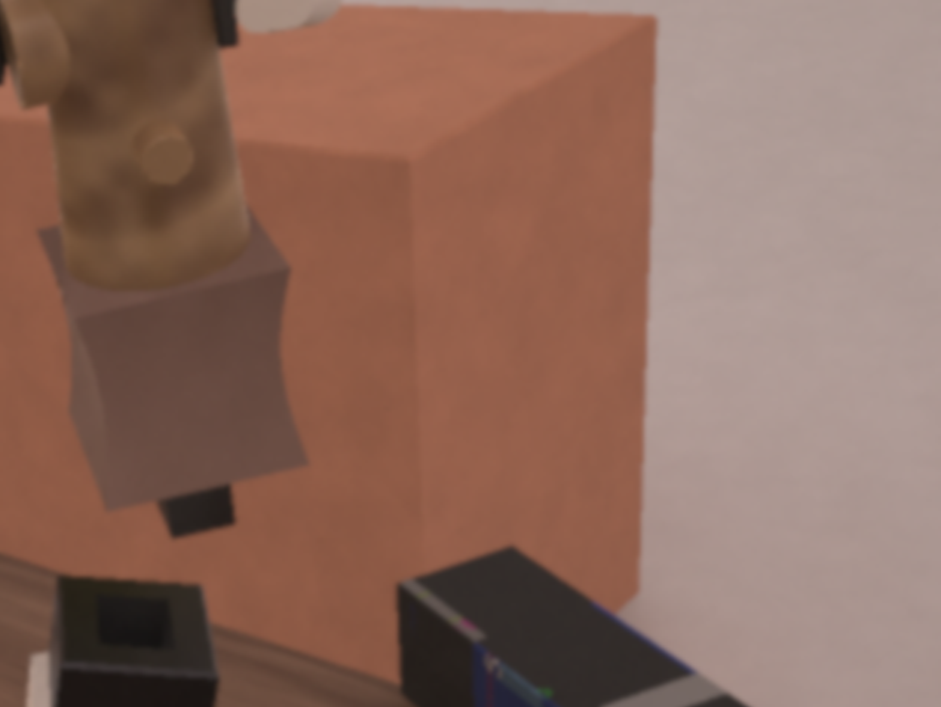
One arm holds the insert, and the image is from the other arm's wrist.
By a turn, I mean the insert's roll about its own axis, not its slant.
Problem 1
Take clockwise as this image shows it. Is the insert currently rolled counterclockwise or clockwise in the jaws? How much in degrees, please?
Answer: Counterclockwise, 11.5°
